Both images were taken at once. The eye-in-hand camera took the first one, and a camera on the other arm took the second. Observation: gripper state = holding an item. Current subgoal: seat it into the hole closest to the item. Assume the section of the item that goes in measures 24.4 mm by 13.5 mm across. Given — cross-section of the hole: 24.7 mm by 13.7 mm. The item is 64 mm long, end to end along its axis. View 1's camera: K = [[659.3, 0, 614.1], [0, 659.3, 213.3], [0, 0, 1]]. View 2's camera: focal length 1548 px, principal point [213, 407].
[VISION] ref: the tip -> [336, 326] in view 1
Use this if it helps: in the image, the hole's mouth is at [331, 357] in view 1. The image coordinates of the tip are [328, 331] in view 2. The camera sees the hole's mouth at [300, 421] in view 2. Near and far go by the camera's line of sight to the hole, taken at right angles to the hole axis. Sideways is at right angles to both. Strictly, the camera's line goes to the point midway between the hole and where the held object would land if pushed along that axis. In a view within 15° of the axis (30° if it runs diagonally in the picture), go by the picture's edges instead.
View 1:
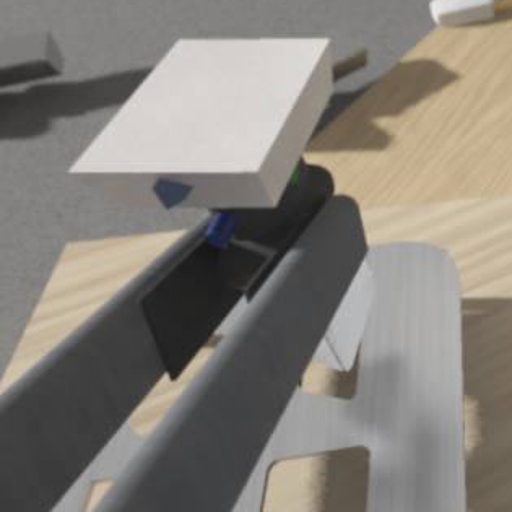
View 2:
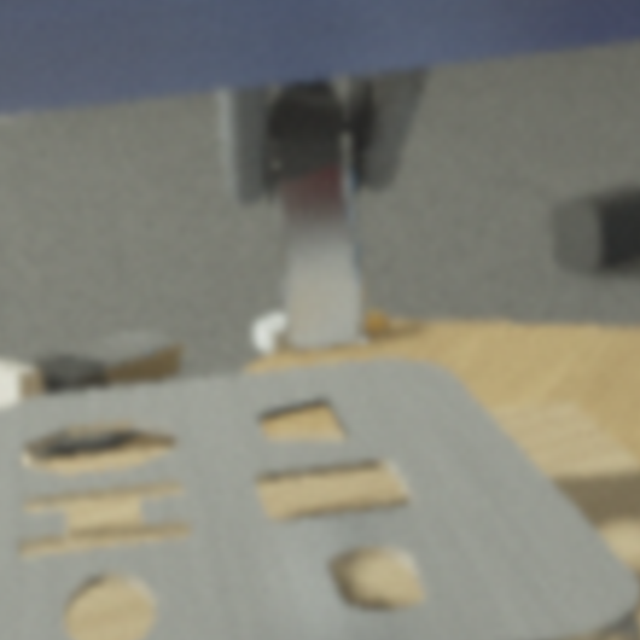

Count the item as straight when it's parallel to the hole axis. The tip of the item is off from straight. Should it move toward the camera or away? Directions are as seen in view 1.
away
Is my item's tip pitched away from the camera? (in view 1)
No.
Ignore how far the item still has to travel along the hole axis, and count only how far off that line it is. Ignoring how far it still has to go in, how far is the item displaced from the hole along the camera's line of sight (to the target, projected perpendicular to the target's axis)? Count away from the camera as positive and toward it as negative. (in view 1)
-4.6 mm
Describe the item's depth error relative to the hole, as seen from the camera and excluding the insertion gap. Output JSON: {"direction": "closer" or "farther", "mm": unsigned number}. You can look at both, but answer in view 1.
{"direction": "closer", "mm": 4.6}
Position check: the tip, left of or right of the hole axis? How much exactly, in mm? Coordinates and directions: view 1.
right, 4.3 mm
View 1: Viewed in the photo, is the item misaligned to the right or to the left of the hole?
Right
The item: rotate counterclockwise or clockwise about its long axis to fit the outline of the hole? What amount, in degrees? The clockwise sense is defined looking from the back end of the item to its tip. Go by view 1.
counterclockwise, 10°
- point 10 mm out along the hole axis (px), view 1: [318, 336]
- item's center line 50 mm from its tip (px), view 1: [249, 164]
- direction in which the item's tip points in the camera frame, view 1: [0.00, 0.69, 0.72]
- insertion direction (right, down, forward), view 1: [-0.02, 0.67, 0.75]
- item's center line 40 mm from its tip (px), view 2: [305, 95]
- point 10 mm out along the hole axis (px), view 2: [295, 367]
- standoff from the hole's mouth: 16.1 mm
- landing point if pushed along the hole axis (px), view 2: [335, 421]
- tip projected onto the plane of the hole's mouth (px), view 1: [355, 361]
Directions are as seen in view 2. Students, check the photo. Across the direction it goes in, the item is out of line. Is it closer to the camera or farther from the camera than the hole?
Closer
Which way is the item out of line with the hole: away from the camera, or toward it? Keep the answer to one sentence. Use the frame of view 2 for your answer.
It is out of line toward the camera.
